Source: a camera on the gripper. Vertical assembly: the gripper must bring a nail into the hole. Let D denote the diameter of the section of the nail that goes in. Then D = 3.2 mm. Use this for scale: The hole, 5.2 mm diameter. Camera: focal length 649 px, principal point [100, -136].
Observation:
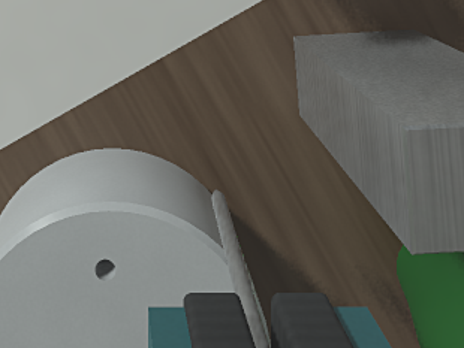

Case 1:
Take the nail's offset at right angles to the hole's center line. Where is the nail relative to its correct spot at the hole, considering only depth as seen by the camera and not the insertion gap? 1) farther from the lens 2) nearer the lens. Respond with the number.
2
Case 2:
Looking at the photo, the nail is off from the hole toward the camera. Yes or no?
Yes
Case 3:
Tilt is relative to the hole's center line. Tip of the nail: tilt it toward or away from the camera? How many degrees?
Toward, 3°
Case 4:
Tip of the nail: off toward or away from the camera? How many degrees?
Away, 3°
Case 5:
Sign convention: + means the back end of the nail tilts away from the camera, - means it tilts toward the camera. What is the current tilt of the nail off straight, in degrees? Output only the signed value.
-3
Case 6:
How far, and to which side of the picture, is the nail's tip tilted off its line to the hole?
2° to the right
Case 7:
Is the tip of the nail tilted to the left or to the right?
The tip is tilted to the right.
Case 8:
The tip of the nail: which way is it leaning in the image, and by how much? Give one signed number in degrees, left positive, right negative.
-2°
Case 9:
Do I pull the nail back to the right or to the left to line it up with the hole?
left
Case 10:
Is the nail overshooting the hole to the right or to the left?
right
